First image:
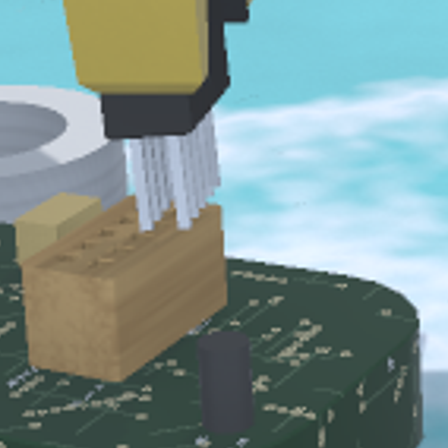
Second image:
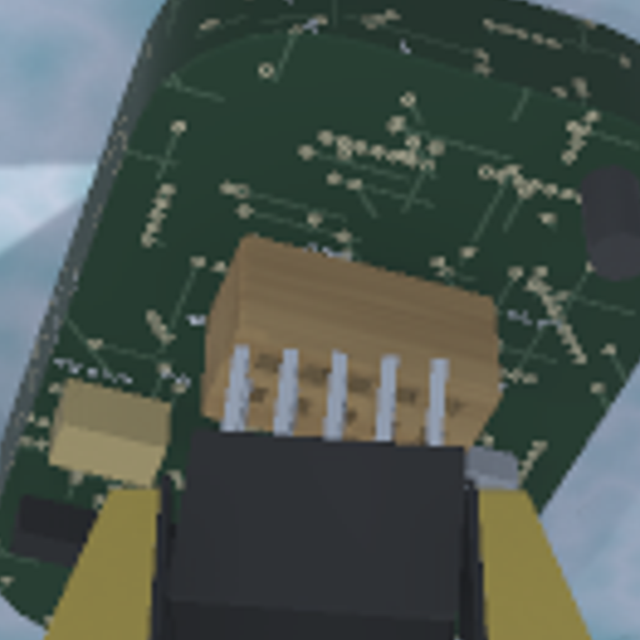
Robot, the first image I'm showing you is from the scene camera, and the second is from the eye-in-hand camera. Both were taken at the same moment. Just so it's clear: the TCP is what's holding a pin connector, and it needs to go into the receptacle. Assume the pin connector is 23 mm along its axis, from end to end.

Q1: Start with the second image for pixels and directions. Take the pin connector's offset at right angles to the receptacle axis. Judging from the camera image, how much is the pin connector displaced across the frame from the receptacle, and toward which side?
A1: 0.8 mm toward the left

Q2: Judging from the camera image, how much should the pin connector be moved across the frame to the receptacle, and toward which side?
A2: 0.8 mm toward the right

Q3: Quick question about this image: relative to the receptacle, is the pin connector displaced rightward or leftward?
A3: It's displaced leftward.

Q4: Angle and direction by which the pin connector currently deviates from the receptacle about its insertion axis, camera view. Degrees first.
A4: 19° counterclockwise

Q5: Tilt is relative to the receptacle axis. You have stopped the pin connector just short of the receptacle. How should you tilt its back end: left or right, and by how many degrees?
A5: Right, 5°

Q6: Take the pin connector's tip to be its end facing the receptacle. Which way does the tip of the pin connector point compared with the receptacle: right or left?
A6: Right

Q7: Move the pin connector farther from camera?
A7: Yes

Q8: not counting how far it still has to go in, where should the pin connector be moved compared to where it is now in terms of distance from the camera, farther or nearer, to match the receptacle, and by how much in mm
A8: farther, 5.5 mm

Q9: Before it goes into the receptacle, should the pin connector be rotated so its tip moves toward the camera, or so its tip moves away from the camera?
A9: It should be rotated so its tip moves away from the camera.

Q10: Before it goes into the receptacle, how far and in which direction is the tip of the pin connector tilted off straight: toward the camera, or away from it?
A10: 4° toward the camera

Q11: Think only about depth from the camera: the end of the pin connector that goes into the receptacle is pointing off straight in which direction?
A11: Toward the camera
